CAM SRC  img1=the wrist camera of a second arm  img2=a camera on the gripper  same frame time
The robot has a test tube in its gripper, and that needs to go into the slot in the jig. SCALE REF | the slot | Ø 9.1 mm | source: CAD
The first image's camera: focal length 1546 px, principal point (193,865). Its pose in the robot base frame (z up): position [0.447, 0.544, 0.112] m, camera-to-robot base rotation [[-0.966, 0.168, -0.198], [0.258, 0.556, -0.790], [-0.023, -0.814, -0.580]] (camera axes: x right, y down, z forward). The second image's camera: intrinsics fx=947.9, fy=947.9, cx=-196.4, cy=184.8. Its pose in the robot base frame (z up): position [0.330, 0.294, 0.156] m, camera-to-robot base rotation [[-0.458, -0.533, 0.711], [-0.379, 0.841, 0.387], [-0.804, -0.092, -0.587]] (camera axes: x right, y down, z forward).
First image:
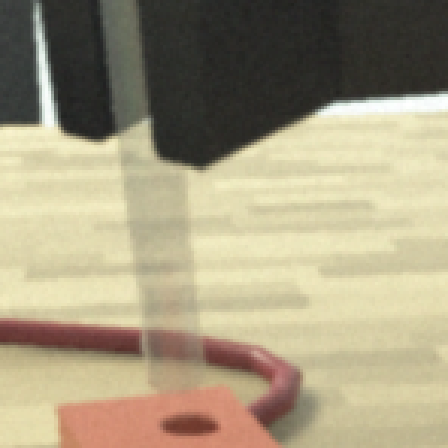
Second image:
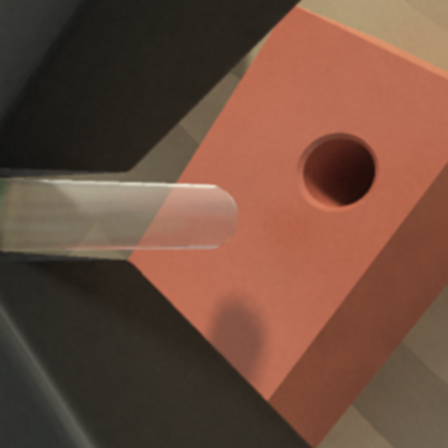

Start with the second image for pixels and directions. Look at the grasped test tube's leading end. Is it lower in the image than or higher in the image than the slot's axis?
Lower
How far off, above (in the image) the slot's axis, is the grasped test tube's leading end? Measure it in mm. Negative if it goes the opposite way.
-8
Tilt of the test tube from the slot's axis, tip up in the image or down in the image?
Up
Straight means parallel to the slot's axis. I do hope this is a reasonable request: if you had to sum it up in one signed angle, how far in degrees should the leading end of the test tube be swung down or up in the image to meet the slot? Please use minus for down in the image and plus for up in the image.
-5.5°
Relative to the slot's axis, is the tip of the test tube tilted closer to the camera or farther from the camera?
Closer
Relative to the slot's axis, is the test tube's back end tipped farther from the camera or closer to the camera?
Farther
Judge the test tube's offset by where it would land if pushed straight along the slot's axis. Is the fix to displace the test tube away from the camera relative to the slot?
No
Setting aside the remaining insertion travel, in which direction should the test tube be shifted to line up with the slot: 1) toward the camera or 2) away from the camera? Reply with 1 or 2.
1
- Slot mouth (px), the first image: (191,424)
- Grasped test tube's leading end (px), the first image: (177,382)
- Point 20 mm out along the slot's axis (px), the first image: (188,293)
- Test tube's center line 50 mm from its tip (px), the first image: (136,11)
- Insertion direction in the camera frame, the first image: [0.02, 0.81, 0.58]
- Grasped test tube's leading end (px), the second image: (214,216)
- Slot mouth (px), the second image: (336,172)
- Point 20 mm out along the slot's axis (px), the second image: (255,155)
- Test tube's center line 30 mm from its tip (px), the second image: (34,215)
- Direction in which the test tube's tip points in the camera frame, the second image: [0.90, 0.02, 0.43]
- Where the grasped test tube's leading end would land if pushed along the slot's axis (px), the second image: (256,222)
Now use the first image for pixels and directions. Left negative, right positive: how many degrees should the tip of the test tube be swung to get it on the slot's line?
-4.2°
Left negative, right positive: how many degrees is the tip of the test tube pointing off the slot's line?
4.2°
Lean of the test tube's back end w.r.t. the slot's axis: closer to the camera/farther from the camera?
Closer
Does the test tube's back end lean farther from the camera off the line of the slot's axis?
No
